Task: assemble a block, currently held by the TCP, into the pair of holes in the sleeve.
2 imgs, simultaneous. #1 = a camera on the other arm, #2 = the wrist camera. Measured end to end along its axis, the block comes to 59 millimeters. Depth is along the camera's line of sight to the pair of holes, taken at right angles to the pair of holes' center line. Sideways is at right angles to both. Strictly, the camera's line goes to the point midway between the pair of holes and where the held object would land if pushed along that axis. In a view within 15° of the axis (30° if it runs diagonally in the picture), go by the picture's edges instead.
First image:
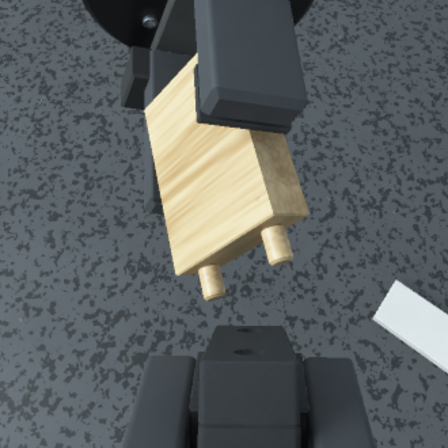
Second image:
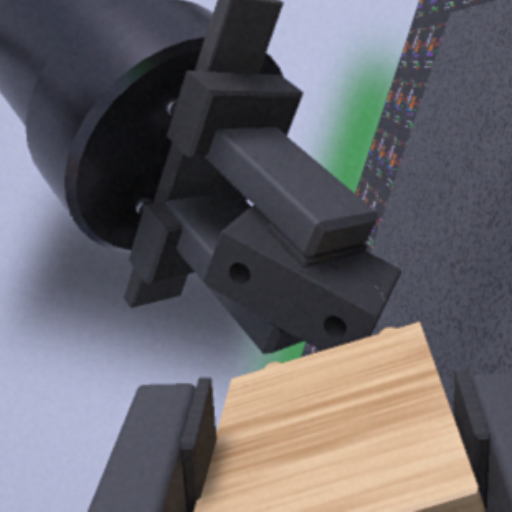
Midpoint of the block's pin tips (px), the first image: (246, 282)
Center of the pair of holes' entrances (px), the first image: (249, 340)
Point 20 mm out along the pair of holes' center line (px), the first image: (250, 237)
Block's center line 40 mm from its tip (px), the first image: (209, 132)
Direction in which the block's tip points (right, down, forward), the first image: [0.25, 0.86, -0.46]
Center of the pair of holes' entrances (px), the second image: (286, 299)
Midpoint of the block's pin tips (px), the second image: (332, 355)
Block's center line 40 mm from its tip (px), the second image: (336, 476)
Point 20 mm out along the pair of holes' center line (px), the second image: (249, 347)
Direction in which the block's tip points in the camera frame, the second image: [-0.01, -0.10, 1.00]
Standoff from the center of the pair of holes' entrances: 10.2 mm
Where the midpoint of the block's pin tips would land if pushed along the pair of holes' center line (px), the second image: (346, 330)
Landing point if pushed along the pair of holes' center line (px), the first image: (246, 328)

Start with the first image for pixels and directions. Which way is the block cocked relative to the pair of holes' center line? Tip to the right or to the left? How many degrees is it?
Right, 15°

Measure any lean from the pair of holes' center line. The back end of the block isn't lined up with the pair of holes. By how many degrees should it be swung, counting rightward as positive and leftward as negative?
+15°

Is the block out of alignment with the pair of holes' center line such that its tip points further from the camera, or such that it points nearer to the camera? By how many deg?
Nearer, 15°

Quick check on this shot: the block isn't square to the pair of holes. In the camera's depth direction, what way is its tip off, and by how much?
Toward the camera, 15°

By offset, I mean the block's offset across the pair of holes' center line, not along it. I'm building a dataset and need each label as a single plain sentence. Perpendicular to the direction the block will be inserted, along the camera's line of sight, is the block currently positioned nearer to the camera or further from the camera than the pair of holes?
It is positioned further from the camera.

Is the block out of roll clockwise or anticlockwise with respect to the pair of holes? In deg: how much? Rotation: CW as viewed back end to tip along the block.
Anticlockwise, 40°

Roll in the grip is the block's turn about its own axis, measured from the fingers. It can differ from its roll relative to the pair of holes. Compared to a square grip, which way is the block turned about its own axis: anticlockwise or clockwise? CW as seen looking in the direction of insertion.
Anticlockwise

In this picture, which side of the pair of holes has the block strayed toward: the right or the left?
It has strayed toward the left.

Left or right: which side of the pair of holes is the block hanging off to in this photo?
left

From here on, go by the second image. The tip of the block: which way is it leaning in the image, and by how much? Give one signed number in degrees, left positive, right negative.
12°

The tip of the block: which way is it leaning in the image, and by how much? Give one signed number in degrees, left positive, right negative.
12°
